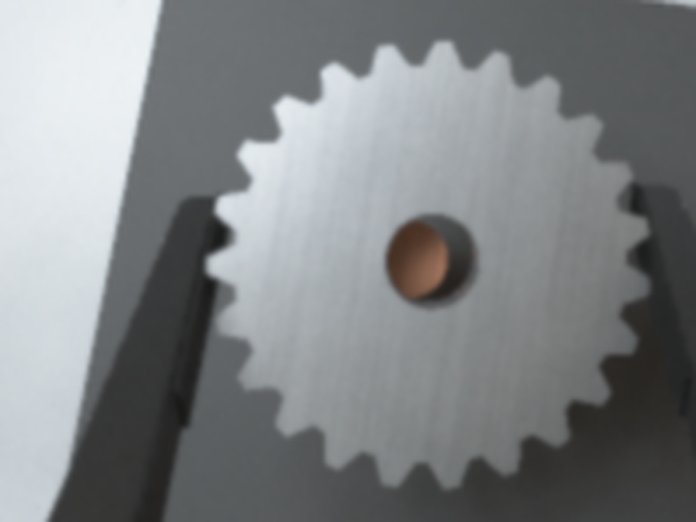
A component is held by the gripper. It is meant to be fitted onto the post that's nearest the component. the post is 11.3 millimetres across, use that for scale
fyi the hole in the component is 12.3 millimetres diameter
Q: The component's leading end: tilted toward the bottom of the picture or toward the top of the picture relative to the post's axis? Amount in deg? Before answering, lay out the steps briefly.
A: Leading end at (428, 256)
10 mm back along its center line: (432, 261)
If it were straight, that would be at (428, 256)
The difference has a component of 5.2 px toward the bottom of the picture
At about 7.93 px/mm, that's 5.2 / 7.93 = 0.7 mm
Its back end leans asin(0.7 / 10) = 4° that way, so its leading end points toward the top of the picture
Final answer: Up, 4 deg
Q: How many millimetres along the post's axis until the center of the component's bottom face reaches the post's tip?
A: Unclear from nearly end-on: roughly 0 to 16 mm. A look from the side would settle it.
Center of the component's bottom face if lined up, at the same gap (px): (406, 257)
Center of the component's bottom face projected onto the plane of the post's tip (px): (428, 257)
